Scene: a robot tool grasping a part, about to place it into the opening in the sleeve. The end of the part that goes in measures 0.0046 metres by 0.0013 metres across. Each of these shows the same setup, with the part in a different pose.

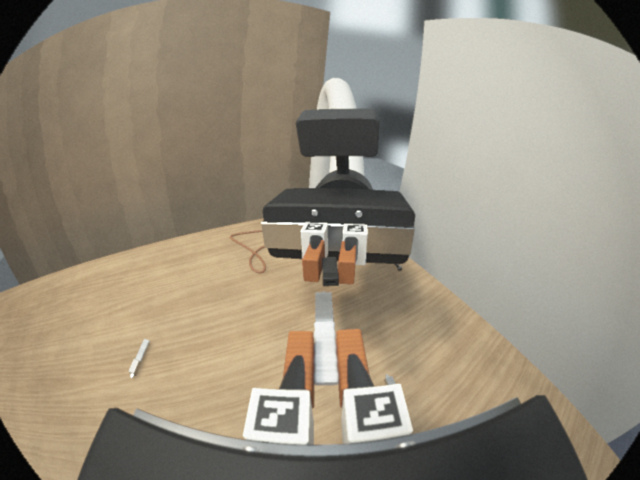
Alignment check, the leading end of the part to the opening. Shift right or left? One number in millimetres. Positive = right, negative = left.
+4.4

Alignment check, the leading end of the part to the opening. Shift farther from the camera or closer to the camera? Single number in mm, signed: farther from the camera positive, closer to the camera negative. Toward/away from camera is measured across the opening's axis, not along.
+0.3
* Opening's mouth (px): (330, 282)
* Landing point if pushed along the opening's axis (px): (323, 282)

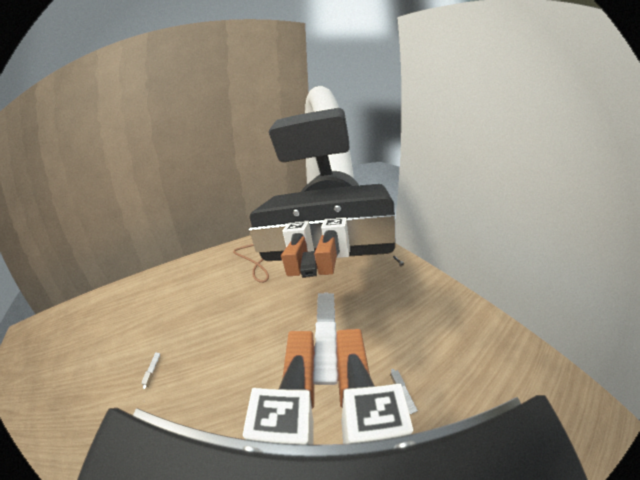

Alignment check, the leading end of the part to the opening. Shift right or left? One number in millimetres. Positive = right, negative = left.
-10.0

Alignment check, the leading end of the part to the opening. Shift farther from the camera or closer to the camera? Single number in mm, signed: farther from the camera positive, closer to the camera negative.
-2.7
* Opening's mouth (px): (308, 273)
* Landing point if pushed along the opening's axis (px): (325, 277)

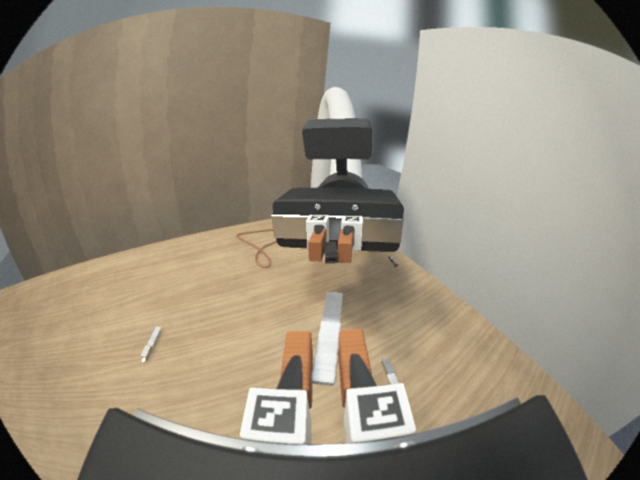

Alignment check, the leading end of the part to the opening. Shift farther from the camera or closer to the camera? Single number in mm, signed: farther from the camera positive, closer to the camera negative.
+2.2
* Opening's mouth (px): (331, 259)
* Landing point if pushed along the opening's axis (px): (331, 257)

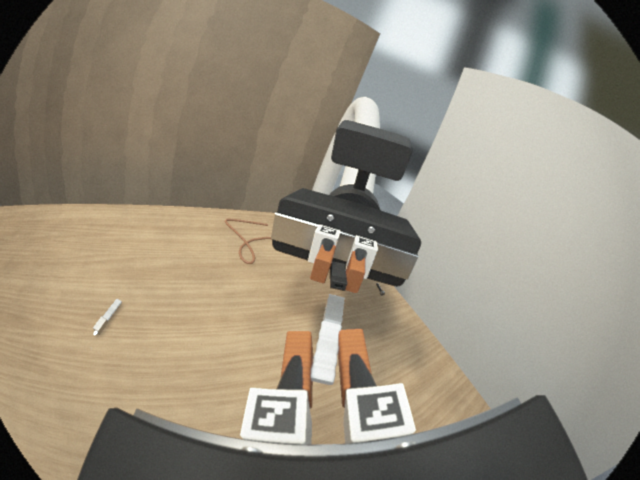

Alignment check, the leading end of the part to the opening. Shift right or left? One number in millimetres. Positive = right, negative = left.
+1.8

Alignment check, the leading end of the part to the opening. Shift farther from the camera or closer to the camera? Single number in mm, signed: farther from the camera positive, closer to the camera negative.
+1.0
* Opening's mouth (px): (338, 286)
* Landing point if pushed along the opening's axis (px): (335, 284)

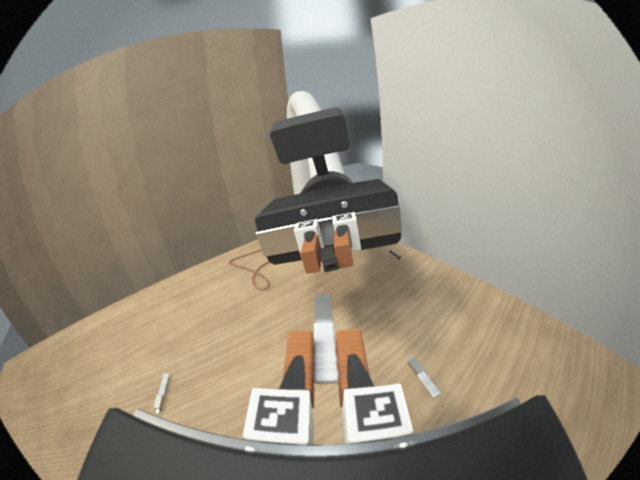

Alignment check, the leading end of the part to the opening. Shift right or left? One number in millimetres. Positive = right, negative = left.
+8.5

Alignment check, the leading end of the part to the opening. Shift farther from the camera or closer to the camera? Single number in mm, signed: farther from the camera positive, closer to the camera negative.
-5.5
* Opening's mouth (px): (331, 267)
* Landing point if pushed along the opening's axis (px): (319, 278)

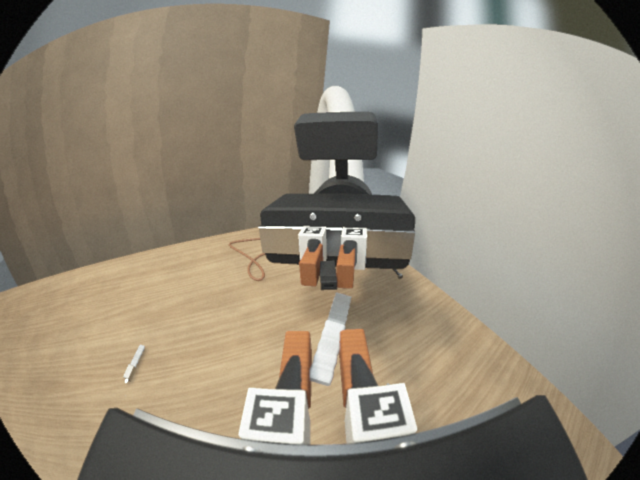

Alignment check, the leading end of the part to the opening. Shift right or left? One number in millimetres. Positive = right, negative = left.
-7.5

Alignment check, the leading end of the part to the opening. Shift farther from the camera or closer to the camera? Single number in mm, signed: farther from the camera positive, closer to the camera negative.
-3.1
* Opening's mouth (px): (328, 286)
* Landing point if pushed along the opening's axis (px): (342, 289)

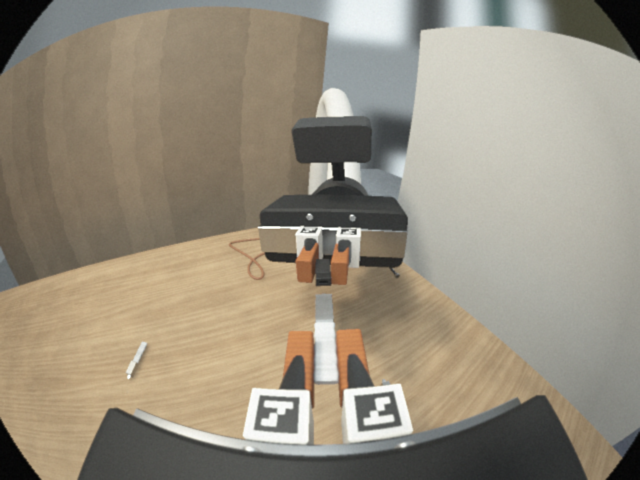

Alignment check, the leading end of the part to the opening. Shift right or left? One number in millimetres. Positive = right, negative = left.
0.0

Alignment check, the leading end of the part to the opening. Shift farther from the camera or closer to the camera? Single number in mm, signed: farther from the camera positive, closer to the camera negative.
0.0
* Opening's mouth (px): (323, 282)
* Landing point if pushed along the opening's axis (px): (323, 282)

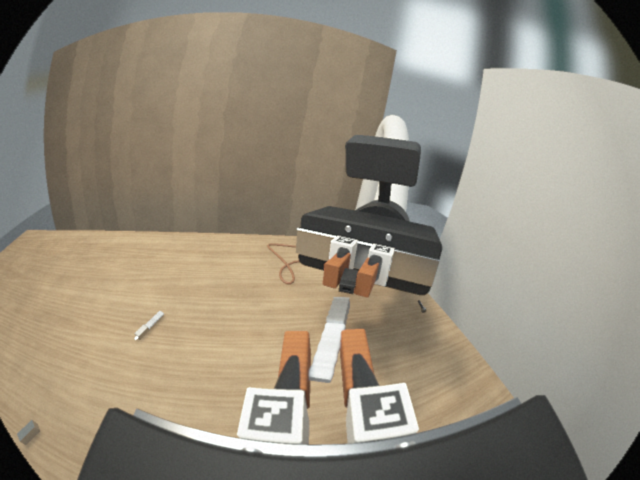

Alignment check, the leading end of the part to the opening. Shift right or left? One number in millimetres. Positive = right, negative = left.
+0.5

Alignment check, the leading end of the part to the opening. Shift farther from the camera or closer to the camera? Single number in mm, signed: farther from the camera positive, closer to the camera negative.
+1.1
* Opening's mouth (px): (346, 289)
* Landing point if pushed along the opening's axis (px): (346, 287)
